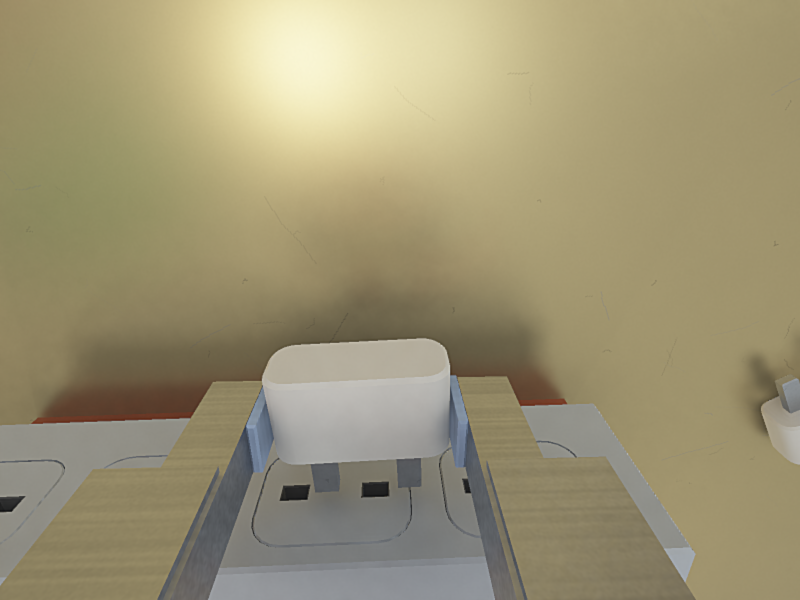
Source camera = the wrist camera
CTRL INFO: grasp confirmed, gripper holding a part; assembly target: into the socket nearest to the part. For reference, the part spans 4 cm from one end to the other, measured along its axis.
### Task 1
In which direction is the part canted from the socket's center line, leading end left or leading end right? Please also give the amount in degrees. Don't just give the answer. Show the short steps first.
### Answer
Leading end at [368, 484]
30 mm back along its center line: [360, 395]
If it were straight, that would be at [363, 393]
The difference has a component of 3.0 px left
At about 4.15 px/mm, that's 3.0 / 4.15 = 0.7 mm
Its back end leans asin(0.7 / 30) = 1° that way, so its leading end points right
Answer: 1° right

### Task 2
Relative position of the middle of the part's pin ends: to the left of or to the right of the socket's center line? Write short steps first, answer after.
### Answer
Leading end at [368, 484], socket at [335, 491]
Gap along the axis ≈ 3.1 mm
Pushed straight in, it lands at [369, 493]
Its miss has a component of 33.8 px right
Scale that way ≈ 3.69 px/mm
Offset = 33.8 / 3.69 = 9.2 mm
Answer: Right

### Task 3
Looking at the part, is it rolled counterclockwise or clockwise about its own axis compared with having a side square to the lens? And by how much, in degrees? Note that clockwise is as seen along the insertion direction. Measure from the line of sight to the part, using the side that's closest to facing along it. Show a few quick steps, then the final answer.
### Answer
Across its leading end, its midline runs from [316, 487] to [421, 482]
Square to the camera, that would run from [316, 492] to [420, 477]
So it's rolled about 6° clockwise
Answer: 6° clockwise

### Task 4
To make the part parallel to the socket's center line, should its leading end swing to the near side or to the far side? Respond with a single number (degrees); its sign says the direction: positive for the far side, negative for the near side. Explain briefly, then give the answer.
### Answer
If it were straight, the part would be seen about 44° from end-on
It's seen about 43° from end-on
Its back end leans 44 - 43 = 1° to the near side, so its leading end points to the far side
Answer: -1

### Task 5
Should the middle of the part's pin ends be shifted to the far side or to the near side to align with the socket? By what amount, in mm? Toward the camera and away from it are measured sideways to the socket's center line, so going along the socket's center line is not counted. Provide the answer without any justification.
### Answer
2.5 mm to the far side

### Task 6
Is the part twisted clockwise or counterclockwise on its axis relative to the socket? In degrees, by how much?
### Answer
0°

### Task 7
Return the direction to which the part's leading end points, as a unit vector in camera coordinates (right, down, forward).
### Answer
[0.04, 0.90, 0.43]
